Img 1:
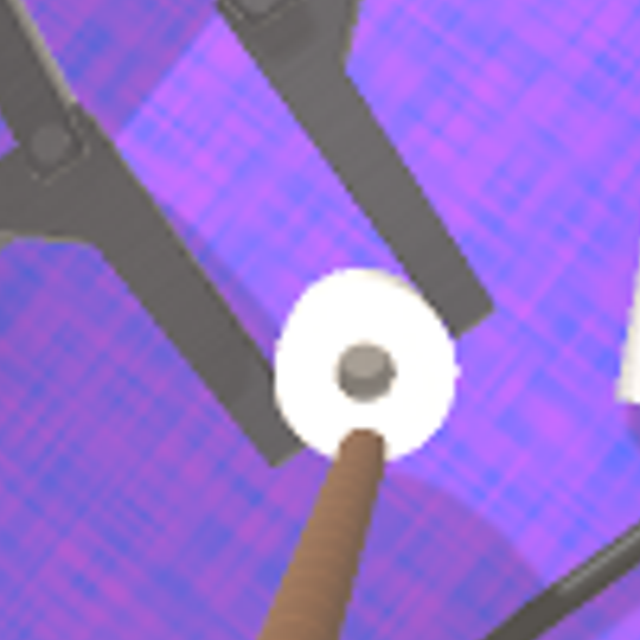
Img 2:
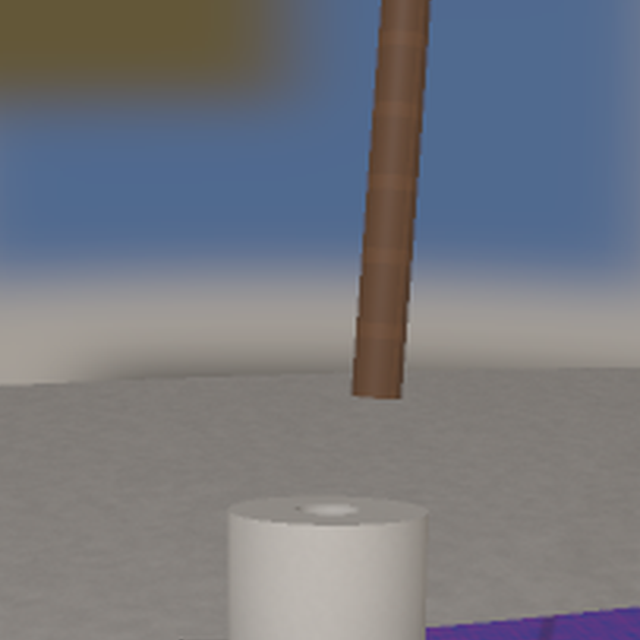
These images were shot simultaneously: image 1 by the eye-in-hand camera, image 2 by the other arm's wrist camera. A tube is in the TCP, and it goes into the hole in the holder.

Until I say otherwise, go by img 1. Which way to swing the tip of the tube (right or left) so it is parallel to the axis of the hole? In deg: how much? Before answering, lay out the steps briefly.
Tip at (363, 452)
50 mm back along its center line: (332, 543)
If it were straight, that would be at (368, 530)
The difference has a component of 35.8 px left
At about 12.46 px/mm, that's 35.8 / 12.46 = 2.9 mm
Its tail end leans asin(2.9 / 50) = 3° that way, so its tip points right
=> left, 3 degrees
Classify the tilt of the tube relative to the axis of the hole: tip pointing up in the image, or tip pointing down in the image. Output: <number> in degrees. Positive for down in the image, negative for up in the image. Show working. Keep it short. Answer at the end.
Tip at (363, 452)
50 mm back along its center line: (332, 543)
If it were straight, that would be at (368, 530)
The difference has a component of 13.4 px down in the image
At about 12.27 px/mm, that's 13.4 / 12.27 = 1.1 mm
Its tail end leans asin(1.1 / 50) = 1° that way, so its tip points up in the image
=> -1
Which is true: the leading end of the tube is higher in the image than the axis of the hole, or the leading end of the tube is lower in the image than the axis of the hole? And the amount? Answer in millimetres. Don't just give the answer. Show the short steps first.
Tip at (363, 452), hole at (365, 372)
Gap along the axis ≈ 10.7 mm
Pushed straight in, it lands at (362, 439)
Its miss has a component of 67.0 px down in the image
Scale that way ≈ 9.27 px/mm
Offset = 67.0 / 9.27 = 7.2 mm
=> lower, 7.2 mm
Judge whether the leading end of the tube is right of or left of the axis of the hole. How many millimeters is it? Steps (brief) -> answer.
Tip at (363, 452), hole at (365, 372)
Gap along the axis ≈ 10.7 mm
Pushed straight in, it lands at (362, 439)
Its miss has a component of 2.5 px left
Scale that way ≈ 9.32 px/mm
Offset = 2.5 / 9.32 = 0.3 mm
=> left, 0.3 mm
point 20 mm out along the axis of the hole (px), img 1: (366, 391)
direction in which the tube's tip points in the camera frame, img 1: [0.07, -0.09, 0.99]
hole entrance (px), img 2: (328, 509)
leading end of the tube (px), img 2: (376, 397)
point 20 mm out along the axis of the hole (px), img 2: (331, 302)
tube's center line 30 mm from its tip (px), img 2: (398, 104)
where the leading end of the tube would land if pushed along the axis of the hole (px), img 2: (374, 502)
